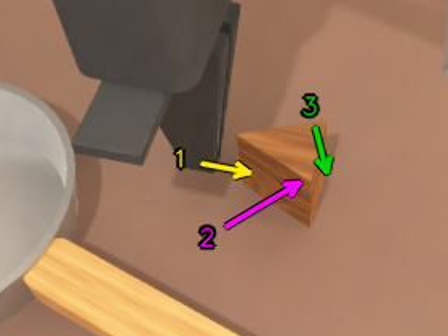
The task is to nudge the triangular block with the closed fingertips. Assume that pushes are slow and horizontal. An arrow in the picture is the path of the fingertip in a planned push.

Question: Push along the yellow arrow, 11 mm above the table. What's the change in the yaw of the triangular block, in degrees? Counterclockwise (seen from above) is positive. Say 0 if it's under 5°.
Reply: 0
